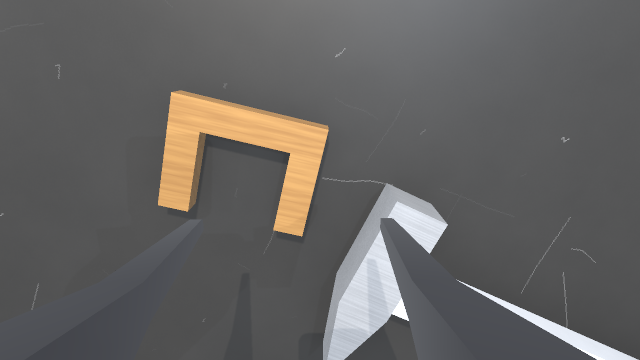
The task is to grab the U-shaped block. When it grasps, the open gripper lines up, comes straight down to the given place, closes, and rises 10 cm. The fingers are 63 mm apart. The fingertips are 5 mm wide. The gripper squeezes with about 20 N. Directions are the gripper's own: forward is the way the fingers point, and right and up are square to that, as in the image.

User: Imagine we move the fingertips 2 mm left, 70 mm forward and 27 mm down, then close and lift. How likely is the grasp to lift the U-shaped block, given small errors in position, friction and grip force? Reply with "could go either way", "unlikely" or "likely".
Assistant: could go either way

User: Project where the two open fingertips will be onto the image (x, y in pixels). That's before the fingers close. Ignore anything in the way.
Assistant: [241, 217] and [354, 216]

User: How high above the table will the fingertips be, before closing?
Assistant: 11 mm

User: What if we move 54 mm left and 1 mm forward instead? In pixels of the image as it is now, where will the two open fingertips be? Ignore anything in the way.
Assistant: [51, 224] and [227, 223]

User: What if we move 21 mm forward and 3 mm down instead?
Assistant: [218, 209] and [372, 208]

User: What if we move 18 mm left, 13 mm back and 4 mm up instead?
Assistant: [133, 230] and [330, 228]

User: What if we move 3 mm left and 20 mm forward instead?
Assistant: [209, 204] and [364, 203]

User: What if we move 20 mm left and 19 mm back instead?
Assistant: [121, 250] and [326, 248]

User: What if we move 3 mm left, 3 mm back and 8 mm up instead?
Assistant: [190, 205] and [374, 204]

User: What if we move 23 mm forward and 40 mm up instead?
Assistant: [210, 103] and [375, 102]
